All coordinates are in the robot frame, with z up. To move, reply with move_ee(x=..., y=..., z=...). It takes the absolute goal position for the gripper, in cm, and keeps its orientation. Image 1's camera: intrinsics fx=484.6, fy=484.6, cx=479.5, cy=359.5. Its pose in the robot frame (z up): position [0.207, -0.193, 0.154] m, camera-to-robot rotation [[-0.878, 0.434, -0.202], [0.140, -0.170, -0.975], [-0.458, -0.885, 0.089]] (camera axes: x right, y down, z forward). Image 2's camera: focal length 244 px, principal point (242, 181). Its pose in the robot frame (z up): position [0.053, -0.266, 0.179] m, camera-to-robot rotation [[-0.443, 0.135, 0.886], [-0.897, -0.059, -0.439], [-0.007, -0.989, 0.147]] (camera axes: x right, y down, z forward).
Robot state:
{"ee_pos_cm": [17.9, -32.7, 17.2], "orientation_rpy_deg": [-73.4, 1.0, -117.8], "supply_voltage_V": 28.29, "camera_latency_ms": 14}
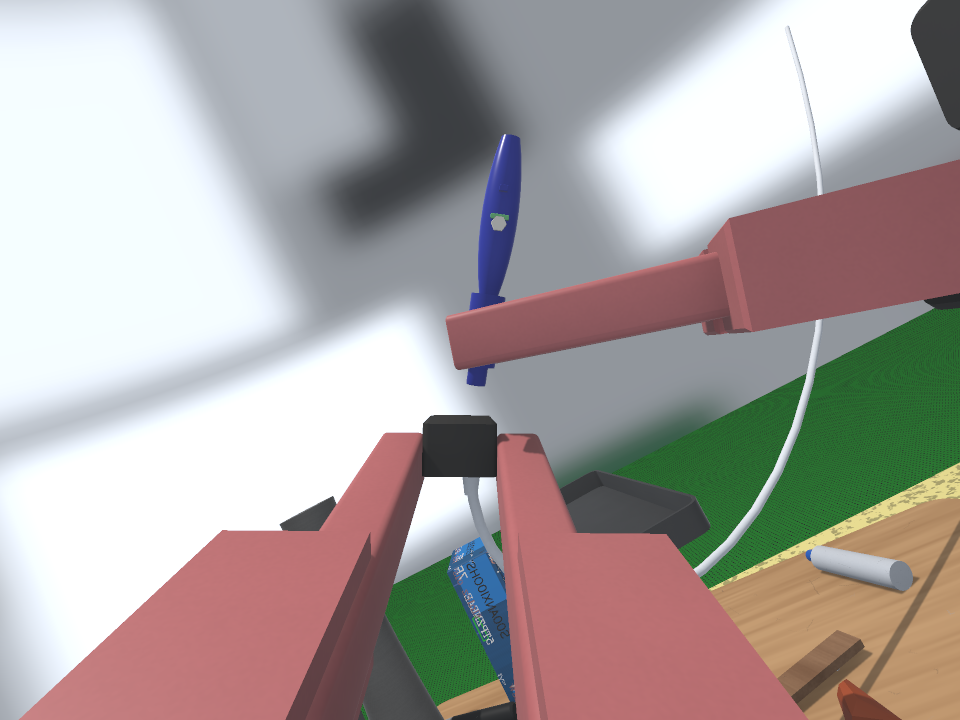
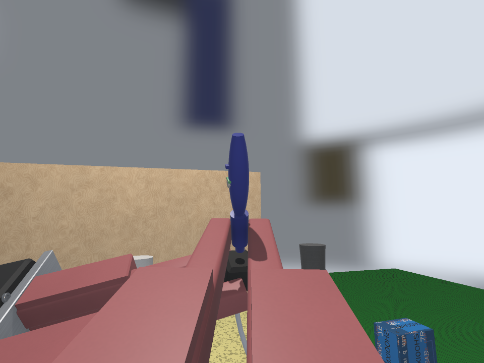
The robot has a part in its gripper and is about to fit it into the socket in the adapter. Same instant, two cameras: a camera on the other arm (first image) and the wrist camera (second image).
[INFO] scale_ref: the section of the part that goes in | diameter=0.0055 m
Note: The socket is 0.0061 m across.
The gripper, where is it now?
[17.9, -32.7, 17.2]
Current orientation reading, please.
[-73.4, 1.0, -117.8]
